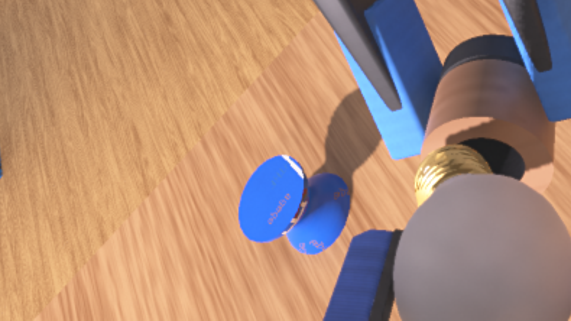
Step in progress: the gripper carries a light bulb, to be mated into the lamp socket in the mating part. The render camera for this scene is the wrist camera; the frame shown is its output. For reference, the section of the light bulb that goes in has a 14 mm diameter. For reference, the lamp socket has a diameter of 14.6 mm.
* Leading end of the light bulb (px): (452, 180)
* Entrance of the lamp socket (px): (486, 165)
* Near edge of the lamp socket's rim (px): (491, 138)
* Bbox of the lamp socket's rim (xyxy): [448, 137, 525, 190]
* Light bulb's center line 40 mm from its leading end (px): (503, 318)
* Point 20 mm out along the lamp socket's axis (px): (470, 266)
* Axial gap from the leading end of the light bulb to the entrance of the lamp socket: 5.0 mm
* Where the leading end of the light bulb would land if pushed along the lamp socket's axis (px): (456, 157)

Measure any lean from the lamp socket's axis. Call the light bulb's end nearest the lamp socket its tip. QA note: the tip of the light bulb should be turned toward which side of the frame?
Right

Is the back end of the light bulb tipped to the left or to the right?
right

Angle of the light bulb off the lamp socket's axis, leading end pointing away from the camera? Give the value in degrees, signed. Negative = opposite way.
31

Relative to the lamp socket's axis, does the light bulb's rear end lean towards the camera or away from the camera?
Towards
